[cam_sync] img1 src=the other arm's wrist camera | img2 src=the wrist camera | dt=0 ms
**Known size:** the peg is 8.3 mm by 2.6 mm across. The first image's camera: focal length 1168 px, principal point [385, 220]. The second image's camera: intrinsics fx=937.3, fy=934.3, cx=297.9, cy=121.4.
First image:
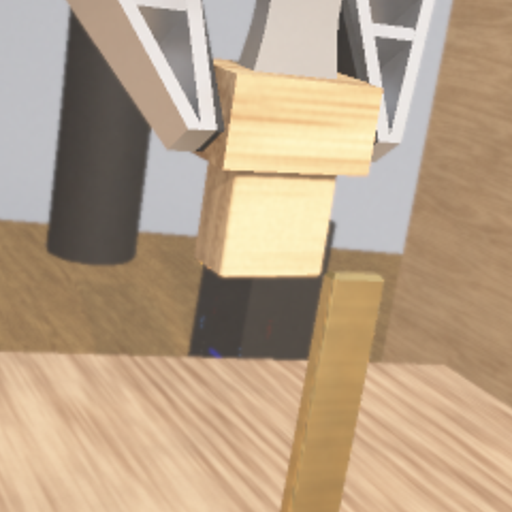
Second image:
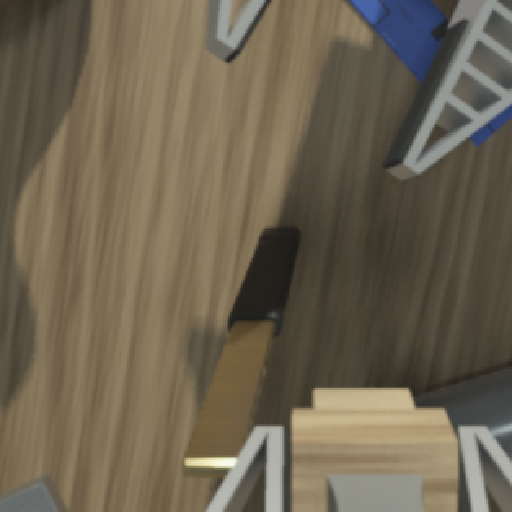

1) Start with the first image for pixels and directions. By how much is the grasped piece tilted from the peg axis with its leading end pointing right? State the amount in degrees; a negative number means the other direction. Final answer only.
1.0
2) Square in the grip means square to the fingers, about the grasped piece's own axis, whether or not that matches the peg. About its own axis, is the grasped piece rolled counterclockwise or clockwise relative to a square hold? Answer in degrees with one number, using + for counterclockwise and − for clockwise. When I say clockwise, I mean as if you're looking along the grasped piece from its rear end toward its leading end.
0.0
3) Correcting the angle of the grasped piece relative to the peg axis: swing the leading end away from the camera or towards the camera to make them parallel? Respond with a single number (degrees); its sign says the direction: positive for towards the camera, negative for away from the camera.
3.6
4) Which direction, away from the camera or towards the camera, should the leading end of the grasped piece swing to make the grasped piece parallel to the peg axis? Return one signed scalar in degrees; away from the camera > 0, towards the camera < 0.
-3.6
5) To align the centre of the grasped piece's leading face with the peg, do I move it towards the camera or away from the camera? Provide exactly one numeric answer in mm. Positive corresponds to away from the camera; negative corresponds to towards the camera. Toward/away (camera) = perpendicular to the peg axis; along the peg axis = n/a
19.0
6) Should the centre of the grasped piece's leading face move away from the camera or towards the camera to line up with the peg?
away
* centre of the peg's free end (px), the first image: [355, 272]
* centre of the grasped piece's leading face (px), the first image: [257, 267]
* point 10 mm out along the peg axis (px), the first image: [370, 197]
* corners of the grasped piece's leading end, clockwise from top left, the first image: [192, 258], [290, 258], [321, 277], [220, 278]
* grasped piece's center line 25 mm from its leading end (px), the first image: [292, 44]
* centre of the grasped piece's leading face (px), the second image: [361, 414]
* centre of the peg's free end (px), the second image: [211, 470]
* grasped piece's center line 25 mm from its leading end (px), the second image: [377, 504]
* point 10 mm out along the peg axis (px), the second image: [199, 508]
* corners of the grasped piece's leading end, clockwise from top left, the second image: [312, 388], [409, 388], [409, 440], [312, 440]
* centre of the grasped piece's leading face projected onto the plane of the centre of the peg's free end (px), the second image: [360, 406]
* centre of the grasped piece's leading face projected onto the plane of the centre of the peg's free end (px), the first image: [253, 289]
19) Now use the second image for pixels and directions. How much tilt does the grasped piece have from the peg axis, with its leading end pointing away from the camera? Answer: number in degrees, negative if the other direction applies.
2.9
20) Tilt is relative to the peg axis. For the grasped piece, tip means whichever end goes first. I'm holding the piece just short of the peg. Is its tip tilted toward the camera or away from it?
Away from the camera.
